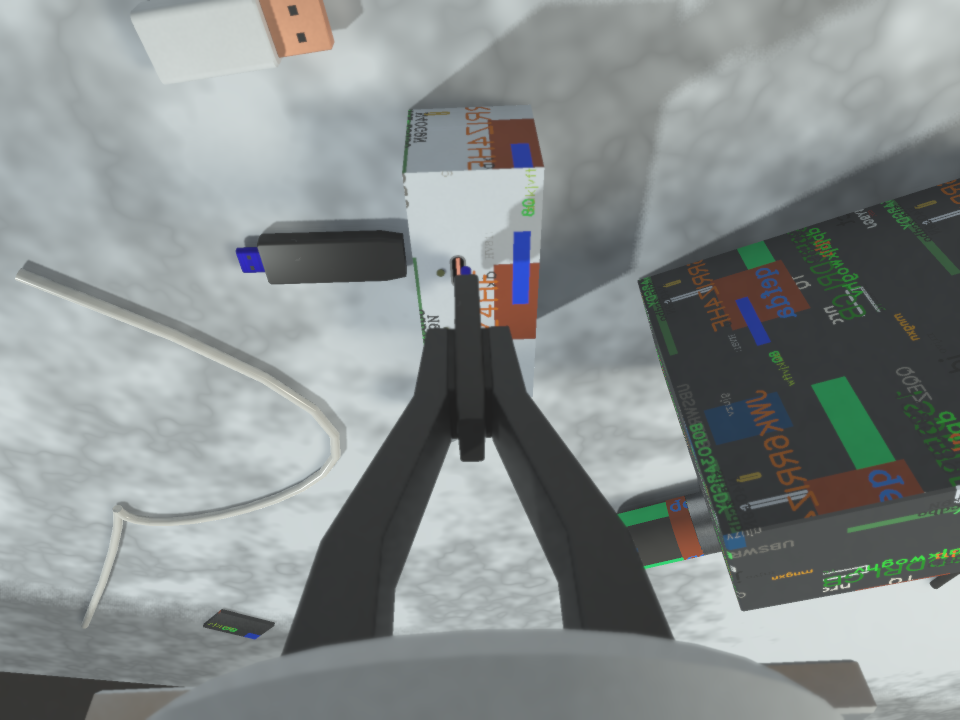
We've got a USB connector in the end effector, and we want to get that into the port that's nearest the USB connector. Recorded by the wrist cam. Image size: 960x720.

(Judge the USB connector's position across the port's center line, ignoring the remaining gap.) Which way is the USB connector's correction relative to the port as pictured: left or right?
Left
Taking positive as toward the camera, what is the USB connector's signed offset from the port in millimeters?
+1 mm
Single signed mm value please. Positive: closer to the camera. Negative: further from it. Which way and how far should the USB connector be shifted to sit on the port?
-1
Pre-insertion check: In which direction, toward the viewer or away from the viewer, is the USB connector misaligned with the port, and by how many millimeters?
Toward the viewer, 1 mm
